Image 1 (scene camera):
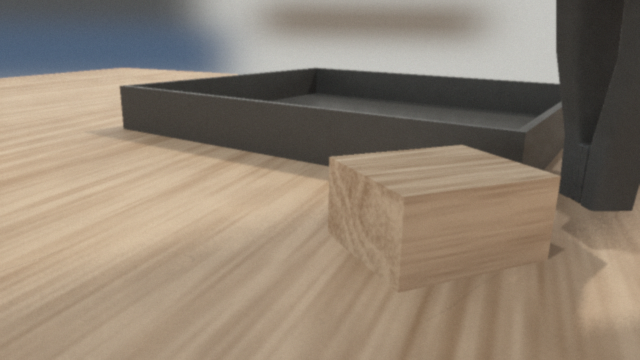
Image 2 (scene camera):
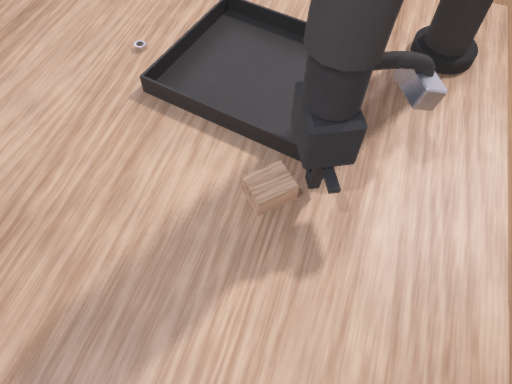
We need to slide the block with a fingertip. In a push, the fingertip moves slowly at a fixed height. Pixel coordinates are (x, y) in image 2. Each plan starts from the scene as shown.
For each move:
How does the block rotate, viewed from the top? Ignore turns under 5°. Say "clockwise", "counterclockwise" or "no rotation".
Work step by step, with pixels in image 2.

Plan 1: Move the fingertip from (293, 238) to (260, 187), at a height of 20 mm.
Center of mass: (269, 187)
Looking along the push, its line passes 11 mm left of the center of mass.
Pushing on the left turns it clockwise.
Answer: clockwise

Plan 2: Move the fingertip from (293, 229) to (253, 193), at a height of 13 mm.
Center of mass: (269, 187)
Looking along the push, its line passes 18 mm left of the center of mass.
Pushing on the left turns it clockwise.
Answer: clockwise

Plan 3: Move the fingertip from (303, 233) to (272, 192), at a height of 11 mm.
Center of mass: (269, 187)
The line of the push goes through the center of mass.
That leaves almost no lever to turn it.
Answer: no rotation
